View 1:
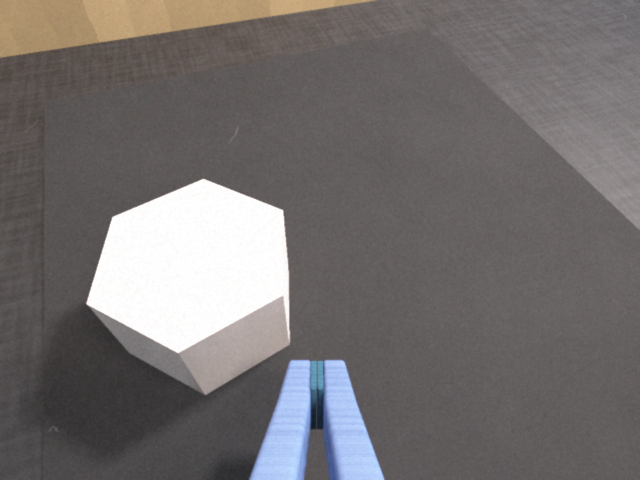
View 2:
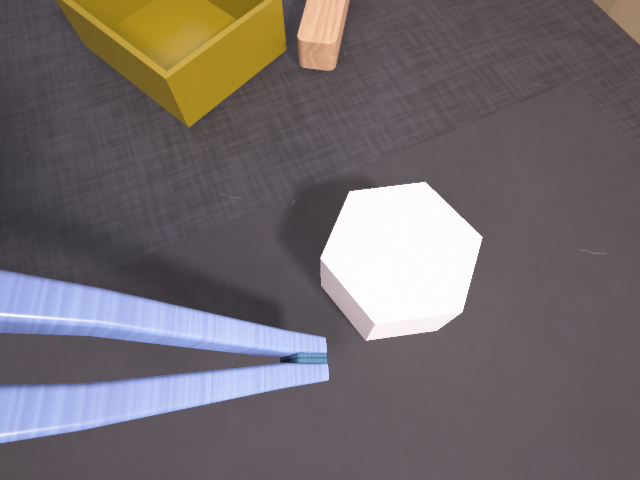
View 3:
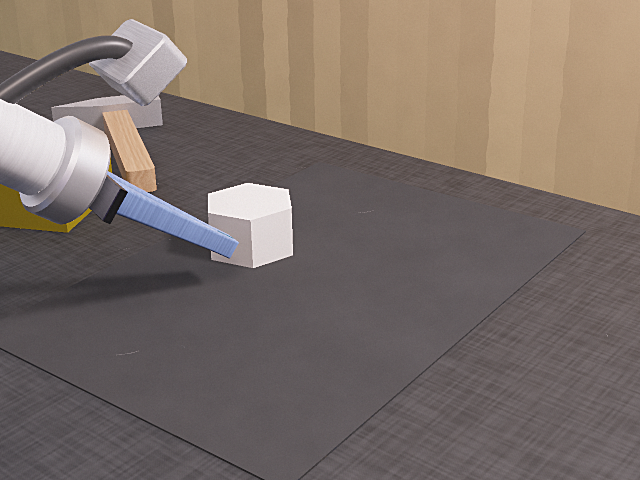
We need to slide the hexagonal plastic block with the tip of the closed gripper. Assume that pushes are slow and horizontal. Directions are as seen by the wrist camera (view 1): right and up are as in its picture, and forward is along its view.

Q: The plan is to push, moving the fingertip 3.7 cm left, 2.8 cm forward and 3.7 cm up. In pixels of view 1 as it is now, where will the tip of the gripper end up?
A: (217, 256)

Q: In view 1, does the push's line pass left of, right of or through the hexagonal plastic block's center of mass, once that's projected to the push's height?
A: Right of it

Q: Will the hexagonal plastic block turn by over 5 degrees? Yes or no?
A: Yes

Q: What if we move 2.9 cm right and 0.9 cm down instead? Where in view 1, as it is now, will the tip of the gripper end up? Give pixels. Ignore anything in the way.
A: (411, 408)

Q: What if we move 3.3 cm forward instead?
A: (317, 351)

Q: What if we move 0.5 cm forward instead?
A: (317, 375)

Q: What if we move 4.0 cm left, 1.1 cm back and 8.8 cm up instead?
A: (174, 82)
